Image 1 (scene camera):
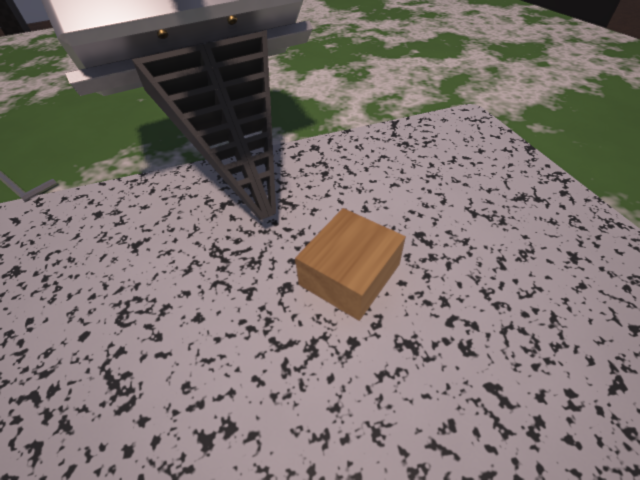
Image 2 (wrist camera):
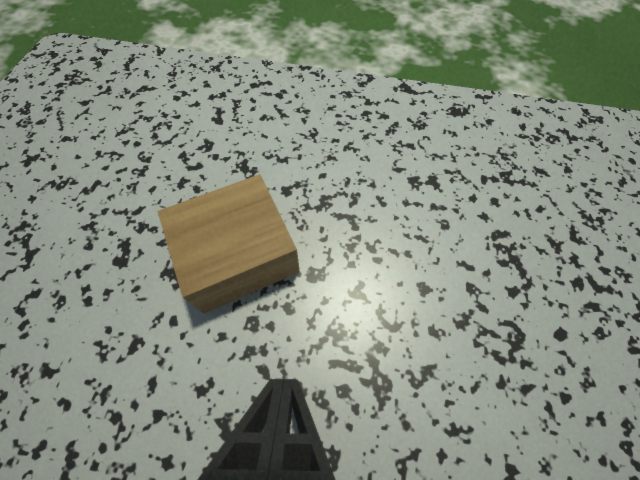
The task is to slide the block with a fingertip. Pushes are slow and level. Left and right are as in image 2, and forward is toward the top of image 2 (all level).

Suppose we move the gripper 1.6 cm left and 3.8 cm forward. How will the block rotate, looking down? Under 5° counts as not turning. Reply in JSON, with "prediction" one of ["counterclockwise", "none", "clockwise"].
{"prediction": "none"}

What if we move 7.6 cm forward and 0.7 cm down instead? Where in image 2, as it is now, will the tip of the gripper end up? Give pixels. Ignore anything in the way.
[294, 198]

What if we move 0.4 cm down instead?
[285, 388]
